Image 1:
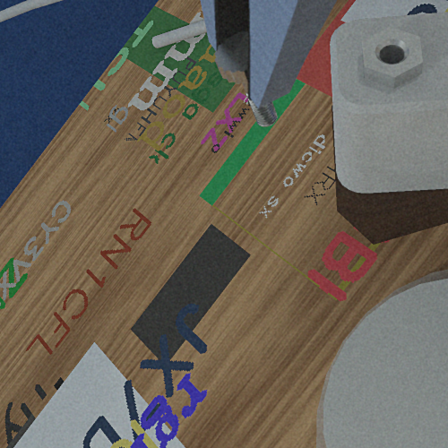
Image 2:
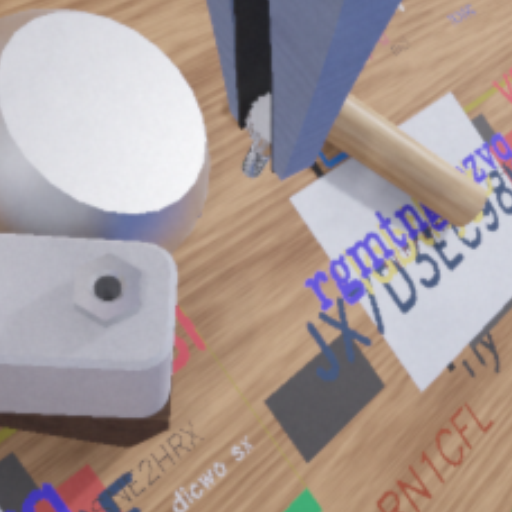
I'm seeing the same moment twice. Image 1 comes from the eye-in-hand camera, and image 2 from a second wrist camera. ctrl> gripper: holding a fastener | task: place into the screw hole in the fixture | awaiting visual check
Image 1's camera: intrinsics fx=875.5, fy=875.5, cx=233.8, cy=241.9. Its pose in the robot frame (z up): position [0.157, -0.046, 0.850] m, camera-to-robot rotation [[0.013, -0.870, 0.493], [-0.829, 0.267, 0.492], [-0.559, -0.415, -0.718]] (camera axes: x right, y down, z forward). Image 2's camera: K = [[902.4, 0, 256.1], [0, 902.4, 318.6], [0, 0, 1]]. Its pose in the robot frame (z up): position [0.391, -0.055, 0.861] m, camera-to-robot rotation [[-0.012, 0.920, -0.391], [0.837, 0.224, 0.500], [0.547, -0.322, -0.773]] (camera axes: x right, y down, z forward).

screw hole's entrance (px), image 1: (392, 51)
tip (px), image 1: (267, 119)
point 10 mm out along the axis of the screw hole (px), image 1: (393, 23)
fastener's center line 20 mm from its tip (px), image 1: (244, 57)
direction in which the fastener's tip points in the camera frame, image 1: [0.27, 0.54, 0.80]
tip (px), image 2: (251, 169)
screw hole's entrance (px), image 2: (107, 286)
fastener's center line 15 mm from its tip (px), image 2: (269, 135)
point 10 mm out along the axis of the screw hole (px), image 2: (105, 266)
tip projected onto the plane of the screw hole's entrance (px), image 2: (246, 192)
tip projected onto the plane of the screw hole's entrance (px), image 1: (271, 145)
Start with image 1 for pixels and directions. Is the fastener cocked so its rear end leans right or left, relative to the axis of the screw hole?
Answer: left
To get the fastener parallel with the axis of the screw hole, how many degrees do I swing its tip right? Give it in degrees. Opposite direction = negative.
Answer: -8.5
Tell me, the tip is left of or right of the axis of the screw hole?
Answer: left
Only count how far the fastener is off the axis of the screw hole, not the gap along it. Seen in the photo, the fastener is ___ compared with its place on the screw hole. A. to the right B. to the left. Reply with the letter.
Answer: B
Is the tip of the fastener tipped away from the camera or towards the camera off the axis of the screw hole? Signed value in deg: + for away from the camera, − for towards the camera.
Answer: -4.0
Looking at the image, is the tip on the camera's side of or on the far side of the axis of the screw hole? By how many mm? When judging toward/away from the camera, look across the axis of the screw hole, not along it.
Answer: camera's side, 27 mm
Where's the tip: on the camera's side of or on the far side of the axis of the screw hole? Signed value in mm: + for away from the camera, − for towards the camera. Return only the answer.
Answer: -27
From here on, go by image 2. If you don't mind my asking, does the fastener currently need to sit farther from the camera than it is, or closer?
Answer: closer
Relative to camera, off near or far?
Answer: Far
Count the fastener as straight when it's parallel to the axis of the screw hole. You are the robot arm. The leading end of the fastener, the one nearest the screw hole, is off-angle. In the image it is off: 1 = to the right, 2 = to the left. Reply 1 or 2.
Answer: 2
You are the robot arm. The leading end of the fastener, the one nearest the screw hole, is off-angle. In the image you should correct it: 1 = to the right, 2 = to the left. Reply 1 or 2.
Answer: 1
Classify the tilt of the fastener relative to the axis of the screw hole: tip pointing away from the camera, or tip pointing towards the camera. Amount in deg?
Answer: away, 3.9°
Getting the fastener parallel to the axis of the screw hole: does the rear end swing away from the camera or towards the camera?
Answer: away
